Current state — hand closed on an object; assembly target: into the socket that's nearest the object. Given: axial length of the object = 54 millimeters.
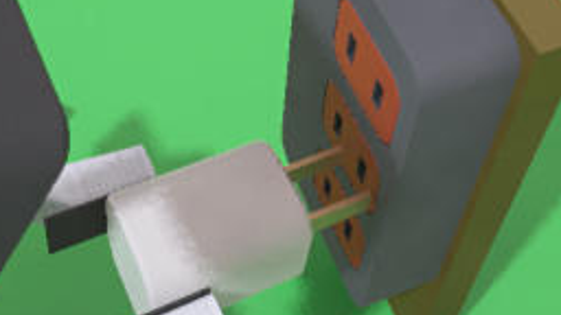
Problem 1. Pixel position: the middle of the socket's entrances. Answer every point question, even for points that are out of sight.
(349, 146)

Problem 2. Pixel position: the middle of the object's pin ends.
(355, 176)

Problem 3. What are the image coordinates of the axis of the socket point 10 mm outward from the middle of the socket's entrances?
(309, 160)

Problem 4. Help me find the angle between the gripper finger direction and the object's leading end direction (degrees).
0 degrees

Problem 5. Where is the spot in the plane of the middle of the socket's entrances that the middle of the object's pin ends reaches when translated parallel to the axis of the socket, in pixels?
(362, 173)

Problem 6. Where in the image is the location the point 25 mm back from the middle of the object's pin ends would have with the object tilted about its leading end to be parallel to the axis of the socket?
(252, 212)

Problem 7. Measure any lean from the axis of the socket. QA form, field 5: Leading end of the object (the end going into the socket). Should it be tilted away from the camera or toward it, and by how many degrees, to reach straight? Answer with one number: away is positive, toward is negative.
-5°

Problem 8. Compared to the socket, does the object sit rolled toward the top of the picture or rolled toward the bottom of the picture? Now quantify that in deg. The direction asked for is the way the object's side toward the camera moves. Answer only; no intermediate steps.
up, 1 degree

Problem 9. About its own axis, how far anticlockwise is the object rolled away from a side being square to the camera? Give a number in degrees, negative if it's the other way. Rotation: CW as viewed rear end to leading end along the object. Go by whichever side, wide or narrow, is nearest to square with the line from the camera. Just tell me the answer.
25

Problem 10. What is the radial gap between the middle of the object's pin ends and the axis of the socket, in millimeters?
7 mm
